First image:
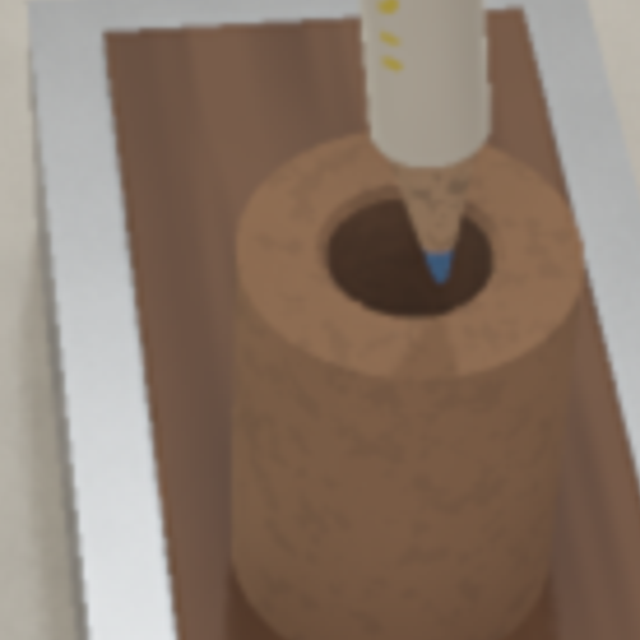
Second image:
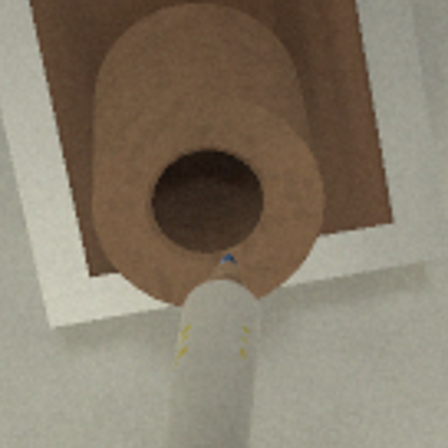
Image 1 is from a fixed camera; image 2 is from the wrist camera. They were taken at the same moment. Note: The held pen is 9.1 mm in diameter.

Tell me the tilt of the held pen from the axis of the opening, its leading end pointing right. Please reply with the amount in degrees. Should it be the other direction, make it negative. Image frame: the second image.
5.8
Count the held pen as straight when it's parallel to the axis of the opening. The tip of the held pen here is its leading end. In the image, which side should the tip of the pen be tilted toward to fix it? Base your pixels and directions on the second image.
Left
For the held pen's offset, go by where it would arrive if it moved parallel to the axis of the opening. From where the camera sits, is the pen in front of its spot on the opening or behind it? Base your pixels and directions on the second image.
behind
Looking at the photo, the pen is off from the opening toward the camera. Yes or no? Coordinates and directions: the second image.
No
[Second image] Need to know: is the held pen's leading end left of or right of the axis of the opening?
Right
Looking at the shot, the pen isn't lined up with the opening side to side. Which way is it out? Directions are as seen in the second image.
Right
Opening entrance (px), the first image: [410, 250]
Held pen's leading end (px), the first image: [440, 278]
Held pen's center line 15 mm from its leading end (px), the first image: [431, 141]
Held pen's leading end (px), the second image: [229, 257]
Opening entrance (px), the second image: [208, 204]
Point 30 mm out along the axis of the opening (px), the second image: [218, 308]
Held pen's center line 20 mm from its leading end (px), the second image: [220, 328]
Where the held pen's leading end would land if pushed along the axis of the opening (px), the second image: [228, 247]
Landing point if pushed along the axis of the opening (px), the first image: [438, 303]
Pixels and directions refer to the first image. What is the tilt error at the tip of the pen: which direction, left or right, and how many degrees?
Right, 5.8°
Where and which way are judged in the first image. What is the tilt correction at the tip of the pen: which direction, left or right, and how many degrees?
Left, 5.8°
